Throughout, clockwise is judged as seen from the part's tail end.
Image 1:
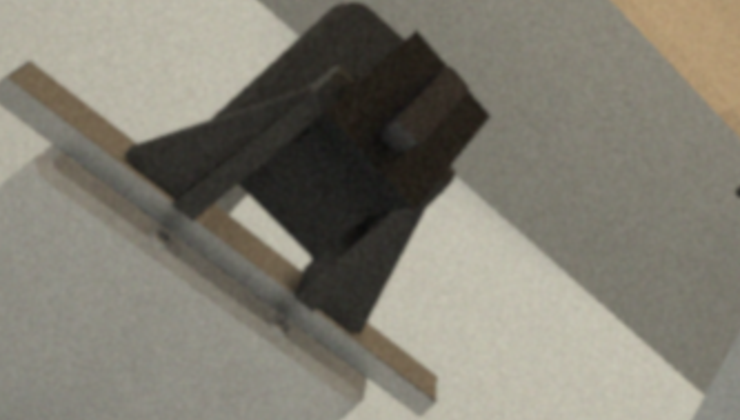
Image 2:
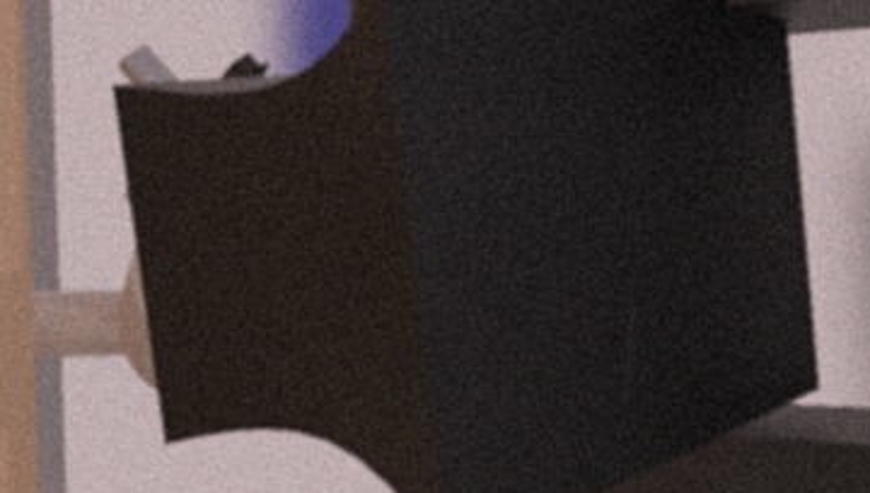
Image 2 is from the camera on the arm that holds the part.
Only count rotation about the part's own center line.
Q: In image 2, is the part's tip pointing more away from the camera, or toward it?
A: Away
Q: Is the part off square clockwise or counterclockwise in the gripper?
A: Counterclockwise
